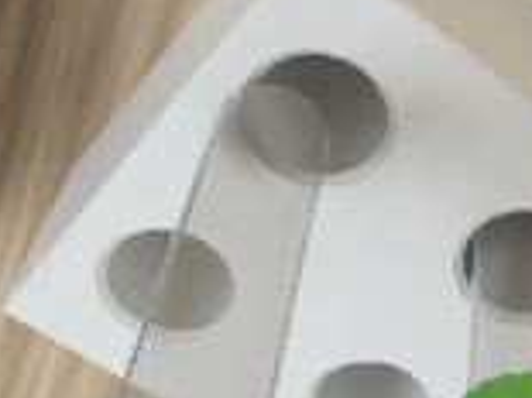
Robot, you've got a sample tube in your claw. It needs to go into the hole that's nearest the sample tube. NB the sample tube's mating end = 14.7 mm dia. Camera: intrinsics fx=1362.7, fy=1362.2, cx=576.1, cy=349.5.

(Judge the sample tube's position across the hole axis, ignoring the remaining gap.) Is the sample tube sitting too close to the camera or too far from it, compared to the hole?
Too far
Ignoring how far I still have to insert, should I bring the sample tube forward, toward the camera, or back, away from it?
I should bring it forward.
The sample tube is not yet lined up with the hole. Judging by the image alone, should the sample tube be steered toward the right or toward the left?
Toward the right
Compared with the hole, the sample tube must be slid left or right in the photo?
Right
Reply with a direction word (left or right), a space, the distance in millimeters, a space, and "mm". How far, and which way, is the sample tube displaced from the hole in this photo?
left 5.1 mm
